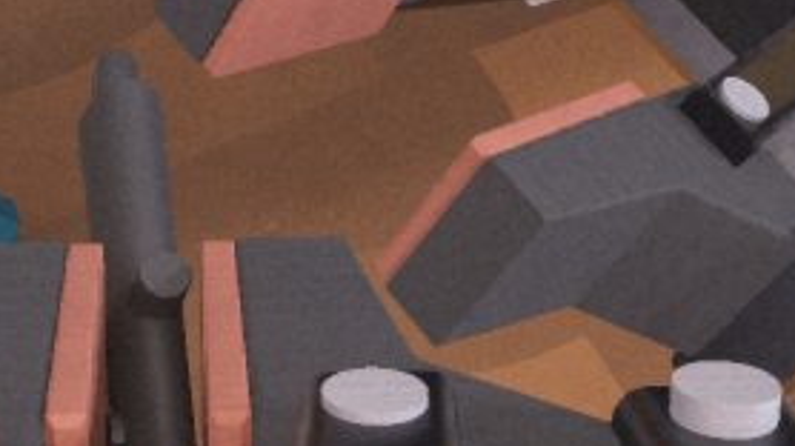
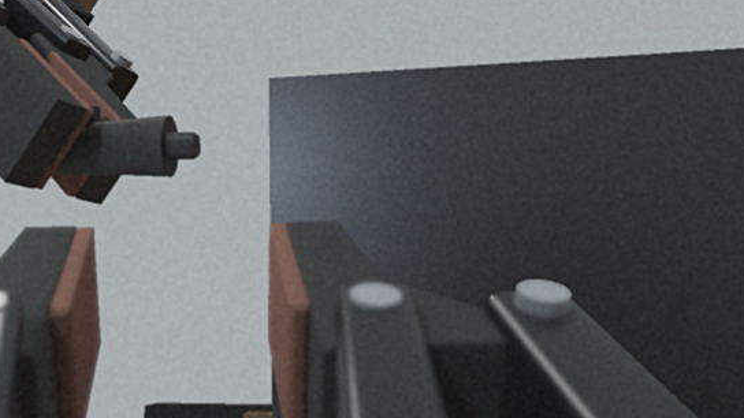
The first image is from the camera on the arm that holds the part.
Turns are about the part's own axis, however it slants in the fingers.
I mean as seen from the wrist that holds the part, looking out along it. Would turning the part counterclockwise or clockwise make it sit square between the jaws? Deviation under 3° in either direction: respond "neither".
Counterclockwise
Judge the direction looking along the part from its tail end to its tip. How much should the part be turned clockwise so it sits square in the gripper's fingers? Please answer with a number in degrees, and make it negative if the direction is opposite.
-13
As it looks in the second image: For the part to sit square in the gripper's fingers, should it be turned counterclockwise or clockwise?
Clockwise
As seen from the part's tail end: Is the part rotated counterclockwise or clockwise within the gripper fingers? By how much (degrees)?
Clockwise, 13°
